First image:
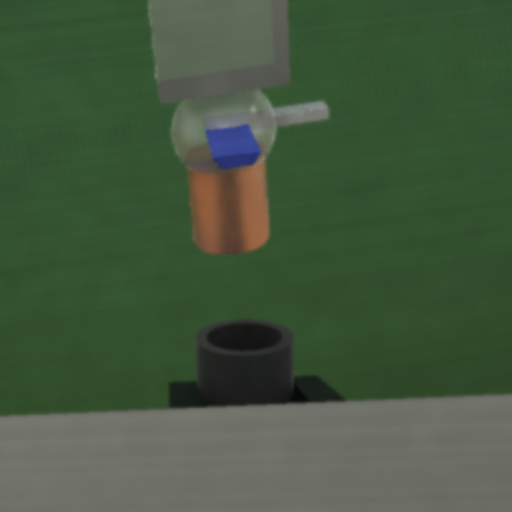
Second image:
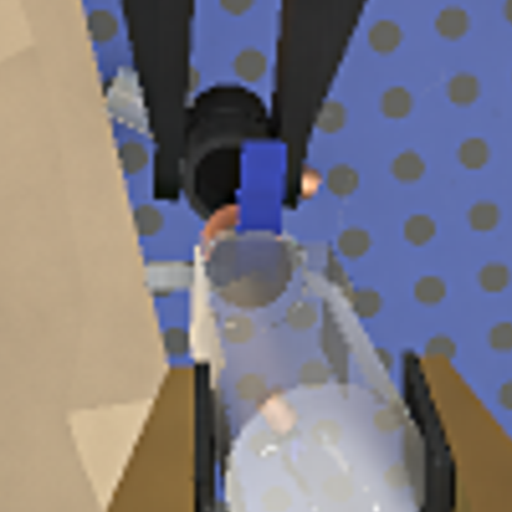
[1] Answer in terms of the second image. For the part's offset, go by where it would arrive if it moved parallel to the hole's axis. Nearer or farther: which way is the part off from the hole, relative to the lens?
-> Farther

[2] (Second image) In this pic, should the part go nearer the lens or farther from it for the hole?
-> Nearer

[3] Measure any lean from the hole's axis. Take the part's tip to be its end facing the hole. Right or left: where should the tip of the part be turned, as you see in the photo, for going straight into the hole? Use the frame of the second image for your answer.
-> right

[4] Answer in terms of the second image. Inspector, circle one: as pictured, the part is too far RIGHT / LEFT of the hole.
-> Right

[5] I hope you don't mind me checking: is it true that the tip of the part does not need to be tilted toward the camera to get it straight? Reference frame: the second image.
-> No
